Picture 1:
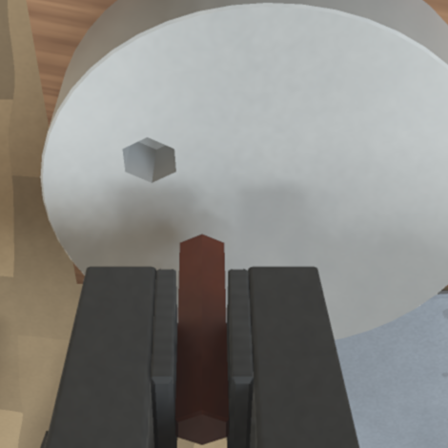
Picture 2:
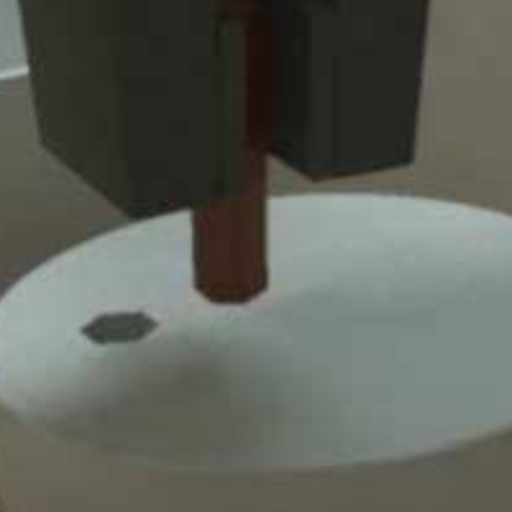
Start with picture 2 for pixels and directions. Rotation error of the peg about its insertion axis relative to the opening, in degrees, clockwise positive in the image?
+3
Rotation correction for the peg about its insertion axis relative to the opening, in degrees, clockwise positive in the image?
-3
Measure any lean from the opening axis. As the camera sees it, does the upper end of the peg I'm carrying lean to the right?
Yes
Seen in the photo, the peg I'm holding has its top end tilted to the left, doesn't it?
No
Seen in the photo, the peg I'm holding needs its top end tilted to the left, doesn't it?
Yes
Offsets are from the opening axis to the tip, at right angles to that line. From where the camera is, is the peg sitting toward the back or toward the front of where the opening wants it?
front
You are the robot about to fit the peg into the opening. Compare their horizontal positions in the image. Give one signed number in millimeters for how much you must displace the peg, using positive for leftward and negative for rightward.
+11.0 mm
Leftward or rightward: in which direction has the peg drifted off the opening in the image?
Rightward
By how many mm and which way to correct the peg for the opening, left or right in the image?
11.0 mm left
